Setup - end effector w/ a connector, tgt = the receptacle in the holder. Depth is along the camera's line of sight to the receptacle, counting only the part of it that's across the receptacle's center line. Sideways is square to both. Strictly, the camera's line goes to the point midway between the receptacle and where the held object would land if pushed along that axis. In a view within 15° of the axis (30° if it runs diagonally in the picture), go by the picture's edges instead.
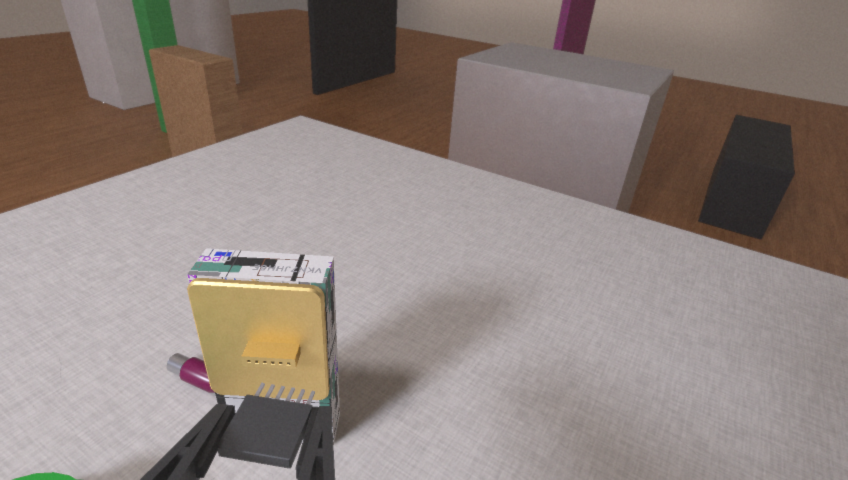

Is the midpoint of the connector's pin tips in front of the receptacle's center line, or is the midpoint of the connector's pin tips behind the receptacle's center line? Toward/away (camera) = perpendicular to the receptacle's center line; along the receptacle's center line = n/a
in front

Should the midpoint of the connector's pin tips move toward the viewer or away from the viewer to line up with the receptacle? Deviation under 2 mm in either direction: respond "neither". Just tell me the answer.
away

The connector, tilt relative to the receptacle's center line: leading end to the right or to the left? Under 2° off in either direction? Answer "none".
right

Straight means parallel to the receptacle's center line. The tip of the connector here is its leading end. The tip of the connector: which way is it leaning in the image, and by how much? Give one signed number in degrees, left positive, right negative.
-7°

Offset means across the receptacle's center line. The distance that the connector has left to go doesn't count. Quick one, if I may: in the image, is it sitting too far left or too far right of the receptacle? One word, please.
right

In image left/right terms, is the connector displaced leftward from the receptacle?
No

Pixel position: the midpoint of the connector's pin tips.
[288, 387]

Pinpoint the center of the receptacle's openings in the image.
[268, 362]

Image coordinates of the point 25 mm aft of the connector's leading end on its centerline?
[256, 452]

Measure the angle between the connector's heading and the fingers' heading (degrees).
17°

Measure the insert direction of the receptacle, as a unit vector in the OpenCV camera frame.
[0.02, -0.53, 0.85]

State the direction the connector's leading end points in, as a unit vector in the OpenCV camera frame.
[0.14, -0.50, 0.86]

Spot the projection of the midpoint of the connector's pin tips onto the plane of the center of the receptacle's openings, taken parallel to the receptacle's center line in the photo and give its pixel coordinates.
[314, 307]

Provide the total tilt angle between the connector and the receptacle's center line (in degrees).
7°

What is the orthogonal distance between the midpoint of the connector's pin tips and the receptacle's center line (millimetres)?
40.2 mm
